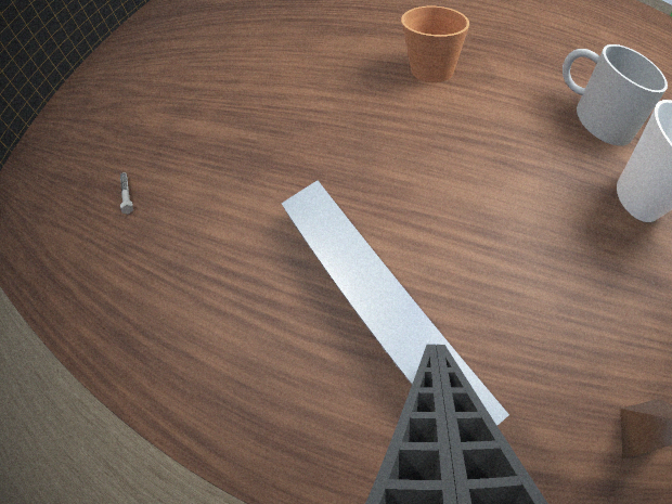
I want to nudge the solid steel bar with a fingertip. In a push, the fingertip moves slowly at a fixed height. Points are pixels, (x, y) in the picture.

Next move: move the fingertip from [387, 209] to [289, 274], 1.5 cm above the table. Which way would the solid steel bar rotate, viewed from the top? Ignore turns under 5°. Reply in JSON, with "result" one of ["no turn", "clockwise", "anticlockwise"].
{"result": "anticlockwise"}

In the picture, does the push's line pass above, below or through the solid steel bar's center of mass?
Above it

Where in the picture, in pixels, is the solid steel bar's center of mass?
[382, 305]

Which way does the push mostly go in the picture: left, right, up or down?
left
